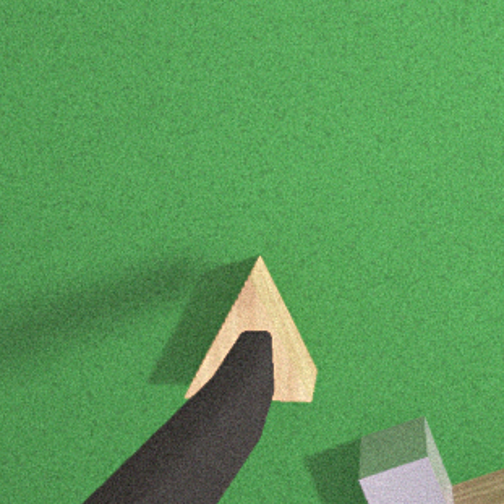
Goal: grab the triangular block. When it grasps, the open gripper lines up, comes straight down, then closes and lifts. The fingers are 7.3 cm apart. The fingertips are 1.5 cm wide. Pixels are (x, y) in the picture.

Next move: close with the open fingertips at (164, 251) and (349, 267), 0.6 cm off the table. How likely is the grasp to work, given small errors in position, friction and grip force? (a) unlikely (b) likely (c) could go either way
c
